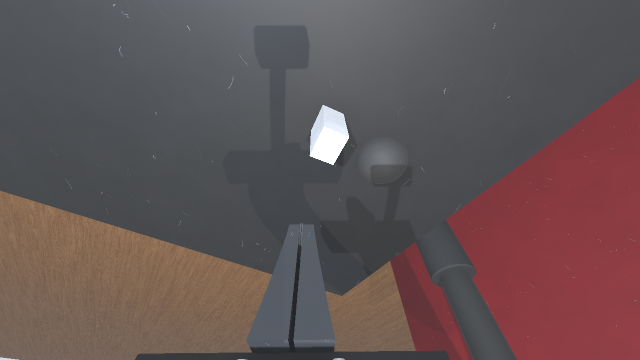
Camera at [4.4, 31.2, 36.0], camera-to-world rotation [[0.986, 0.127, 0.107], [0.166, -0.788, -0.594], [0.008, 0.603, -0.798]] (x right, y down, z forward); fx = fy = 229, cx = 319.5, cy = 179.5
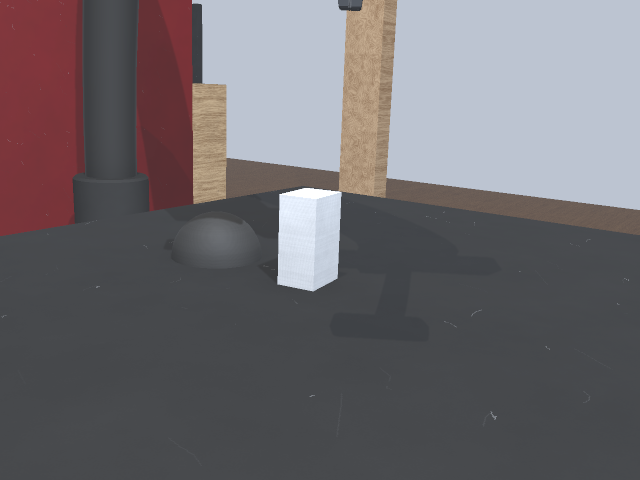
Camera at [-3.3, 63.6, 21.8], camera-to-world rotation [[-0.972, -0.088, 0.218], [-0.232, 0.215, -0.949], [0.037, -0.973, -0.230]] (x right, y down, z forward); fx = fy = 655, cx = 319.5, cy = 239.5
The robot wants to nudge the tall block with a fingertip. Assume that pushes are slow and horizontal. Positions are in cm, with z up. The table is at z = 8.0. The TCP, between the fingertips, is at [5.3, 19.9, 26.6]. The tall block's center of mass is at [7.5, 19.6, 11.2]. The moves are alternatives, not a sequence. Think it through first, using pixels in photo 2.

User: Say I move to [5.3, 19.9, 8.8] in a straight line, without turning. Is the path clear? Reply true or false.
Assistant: Path of the gripper's tip: [350, 9] to [338, 275]
Height above the table: 18.6 cm to 0.8 cm
After 12.3 cm, a finger hits the tall block at [334, 194].
Answer: false

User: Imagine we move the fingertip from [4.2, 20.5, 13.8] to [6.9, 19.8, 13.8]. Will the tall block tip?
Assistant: Center of mass: [309, 237]
Path: [354, 206] to [318, 202]
The push is 5.8 cm up, and the edge of the base is 1.4 cm past the center of mass.
Tipping takes table friction over about 0.2, and most tables have more.
Answer: Yes.

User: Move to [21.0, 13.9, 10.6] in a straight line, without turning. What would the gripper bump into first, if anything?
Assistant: Path of the gripper's tip: [350, 9] to [170, 216]
Height above the table: 18.6 cm to 2.6 cm
Nothing is in the way.
Answer: Nothing

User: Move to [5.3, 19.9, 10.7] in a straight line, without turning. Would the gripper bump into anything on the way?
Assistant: Path of the gripper's tip: [350, 9] to [339, 249]
Height above the table: 18.6 cm to 2.7 cm
After 12.2 cm, a finger hits the tall block at [334, 194].
Answer: Yes
